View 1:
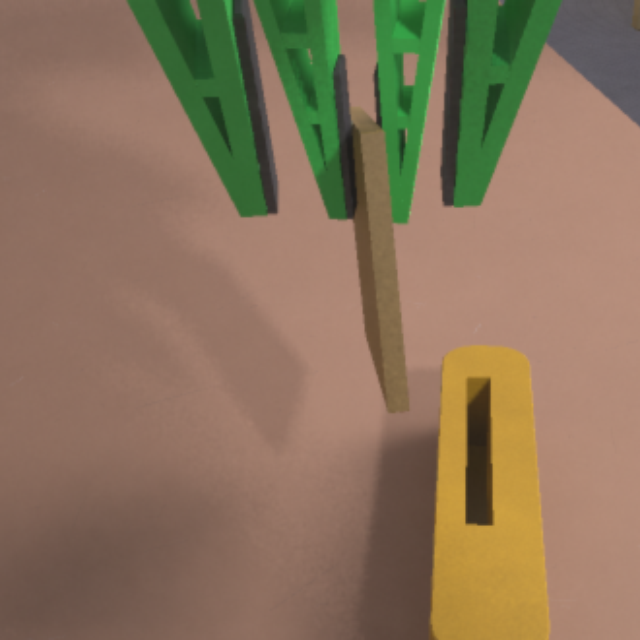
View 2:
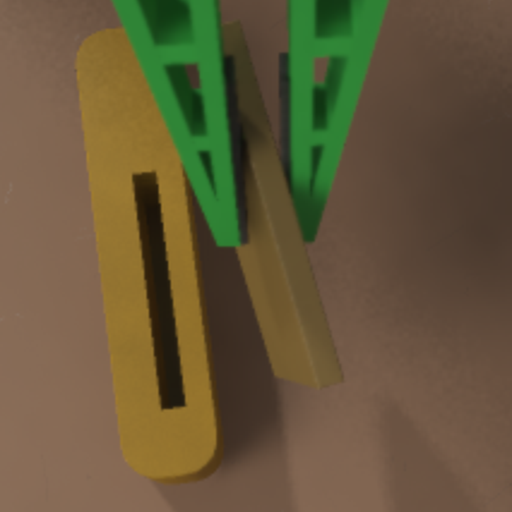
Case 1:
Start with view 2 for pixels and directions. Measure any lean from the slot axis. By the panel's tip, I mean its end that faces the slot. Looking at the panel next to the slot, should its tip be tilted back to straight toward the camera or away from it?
Its tip should be tilted back toward the camera.
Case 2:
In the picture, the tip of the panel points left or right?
left
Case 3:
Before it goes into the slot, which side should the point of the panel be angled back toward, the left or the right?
It should be angled back toward the right.
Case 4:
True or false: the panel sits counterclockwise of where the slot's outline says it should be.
True.
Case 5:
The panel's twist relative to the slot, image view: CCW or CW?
CCW
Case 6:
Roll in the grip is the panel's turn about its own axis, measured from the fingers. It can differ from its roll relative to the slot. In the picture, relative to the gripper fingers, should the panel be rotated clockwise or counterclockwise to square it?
It should be rotated clockwise.
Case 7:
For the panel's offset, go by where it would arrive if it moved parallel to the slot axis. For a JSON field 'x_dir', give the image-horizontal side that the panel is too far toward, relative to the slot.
right
